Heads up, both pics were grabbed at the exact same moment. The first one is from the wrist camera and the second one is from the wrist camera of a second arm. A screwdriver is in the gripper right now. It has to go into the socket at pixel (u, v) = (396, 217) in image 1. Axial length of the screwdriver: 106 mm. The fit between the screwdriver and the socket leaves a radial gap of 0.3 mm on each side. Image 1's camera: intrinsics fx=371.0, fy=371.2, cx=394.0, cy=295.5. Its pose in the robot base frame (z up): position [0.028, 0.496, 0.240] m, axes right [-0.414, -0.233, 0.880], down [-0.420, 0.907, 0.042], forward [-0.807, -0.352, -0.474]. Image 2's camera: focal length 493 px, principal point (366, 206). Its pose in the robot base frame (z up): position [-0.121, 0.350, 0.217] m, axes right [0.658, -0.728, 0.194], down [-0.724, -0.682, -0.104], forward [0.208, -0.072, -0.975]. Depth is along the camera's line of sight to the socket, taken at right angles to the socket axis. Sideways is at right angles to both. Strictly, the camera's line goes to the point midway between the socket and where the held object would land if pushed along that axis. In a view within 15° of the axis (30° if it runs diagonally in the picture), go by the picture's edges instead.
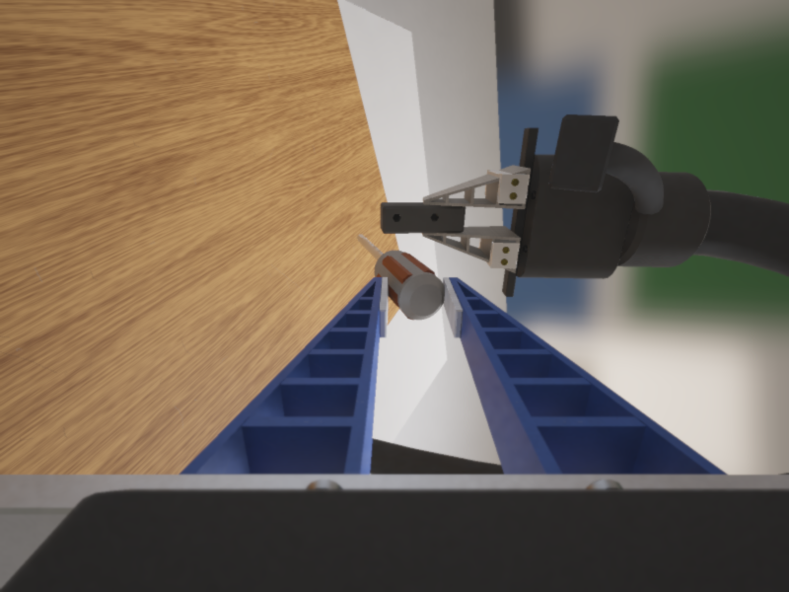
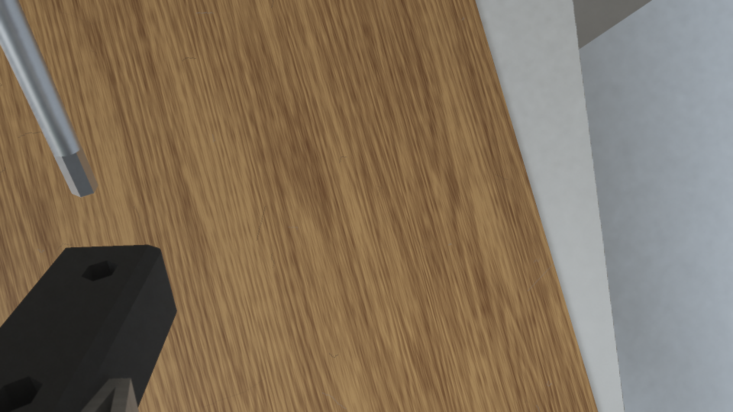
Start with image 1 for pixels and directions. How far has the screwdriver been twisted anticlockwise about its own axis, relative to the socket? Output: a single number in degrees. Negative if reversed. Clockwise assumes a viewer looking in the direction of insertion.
1
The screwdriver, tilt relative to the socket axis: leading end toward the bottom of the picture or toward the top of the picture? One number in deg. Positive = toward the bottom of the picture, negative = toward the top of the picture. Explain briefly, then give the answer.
Leading end at (360, 237)
50 mm back along its center line: (383, 259)
If it were straight, that would be at (366, 261)
The difference has a component of 0.5 px toward the top of the picture
At about 1.9 px/mm, that's 0.5 / 1.9 = 0.3 mm
Its tail end leans asin(0.3 / 50) = 0° that way
So: 0
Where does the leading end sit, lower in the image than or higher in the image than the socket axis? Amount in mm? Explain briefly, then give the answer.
Leading end at (360, 237), socket at (396, 217)
Gap along the axis ≈ 2.7 mm
Pushed straight in, it lands at (359, 236)
Its miss has a component of 17.7 px toward the bottom of the picture
Scale that way ≈ 1.57 px/mm
Offset = 17.7 / 1.57 = 11.3 mm
So: Lower, 11.3 mm
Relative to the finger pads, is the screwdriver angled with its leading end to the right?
No
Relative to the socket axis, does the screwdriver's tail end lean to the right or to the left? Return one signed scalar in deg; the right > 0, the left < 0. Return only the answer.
10
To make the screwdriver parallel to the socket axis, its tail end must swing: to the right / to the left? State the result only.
Left
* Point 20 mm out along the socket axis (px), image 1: (402, 224)
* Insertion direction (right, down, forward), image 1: [-0.15, -0.38, 0.91]
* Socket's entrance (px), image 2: (100, 270)
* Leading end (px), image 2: (85, 190)
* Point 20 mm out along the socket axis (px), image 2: (61, 159)
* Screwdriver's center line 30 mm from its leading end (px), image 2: (20, 46)
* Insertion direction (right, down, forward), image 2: [0.01, 0.86, 0.50]
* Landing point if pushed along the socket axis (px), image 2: (89, 202)
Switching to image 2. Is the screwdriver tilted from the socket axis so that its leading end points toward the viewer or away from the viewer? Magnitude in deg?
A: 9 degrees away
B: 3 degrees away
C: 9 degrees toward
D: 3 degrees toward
A
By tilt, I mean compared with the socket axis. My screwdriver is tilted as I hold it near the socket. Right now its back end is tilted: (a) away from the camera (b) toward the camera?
b
